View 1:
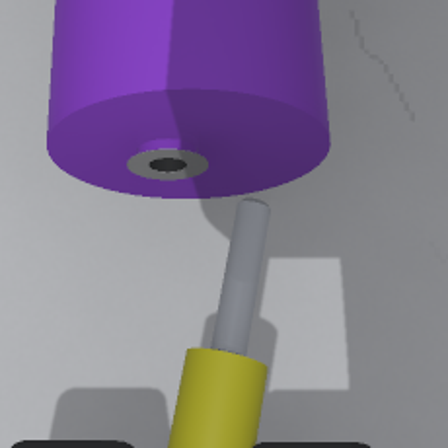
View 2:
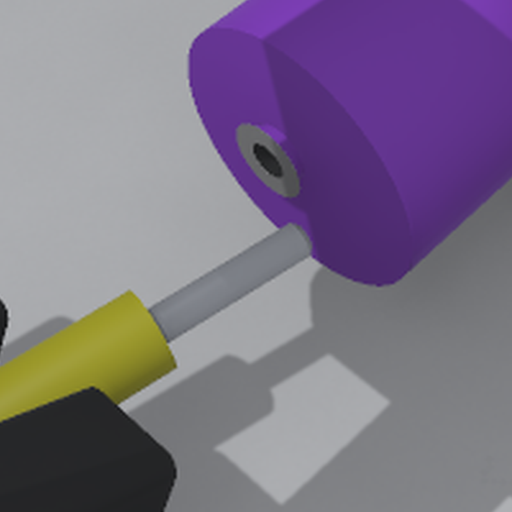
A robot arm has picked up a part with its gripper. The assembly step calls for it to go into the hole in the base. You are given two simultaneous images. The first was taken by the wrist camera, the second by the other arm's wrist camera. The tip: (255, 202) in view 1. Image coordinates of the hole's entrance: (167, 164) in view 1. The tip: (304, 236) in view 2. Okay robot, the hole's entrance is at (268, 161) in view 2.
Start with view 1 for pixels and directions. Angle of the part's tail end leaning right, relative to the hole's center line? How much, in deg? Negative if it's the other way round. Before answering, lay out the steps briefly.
Tip at (255, 202)
20 mm back along its center line: (223, 378)
If it were straight, that would be at (263, 381)
The difference has a component of 39.2 px left
At about 9.28 px/mm, that's 39.2 / 9.28 = 4.2 mm
Its tail end leans asin(4.2 / 20) = 12° that way, so its tip points right
Answer: -12
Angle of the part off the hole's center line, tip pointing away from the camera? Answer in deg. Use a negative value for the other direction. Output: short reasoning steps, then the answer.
If it were straight, the part would be seen about 70° from end-on
It's seen about 73° from end-on
Its tail end leans 73 - 70 = 3° farther from the camera, so its tip points closer to the camera
Answer: -3
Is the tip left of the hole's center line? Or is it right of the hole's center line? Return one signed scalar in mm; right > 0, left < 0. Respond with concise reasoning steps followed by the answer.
Tip at (255, 202), hole at (167, 164)
Gap along the axis ≈ 4.6 mm
Pushed straight in, it lands at (253, 165)
Its miss has a component of 85.4 px right
Scale that way ≈ 8.37 px/mm
Offset = 85.4 / 8.37 = 10.2 mm
Answer: 10.2
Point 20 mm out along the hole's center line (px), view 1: (168, 336)
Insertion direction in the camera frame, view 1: [0.00, -0.85, 0.52]
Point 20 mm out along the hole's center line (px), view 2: (126, 275)
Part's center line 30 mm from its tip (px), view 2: (44, 395)
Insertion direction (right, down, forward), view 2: [0.67, -0.58, 0.47]
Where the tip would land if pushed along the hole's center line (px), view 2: (335, 210)
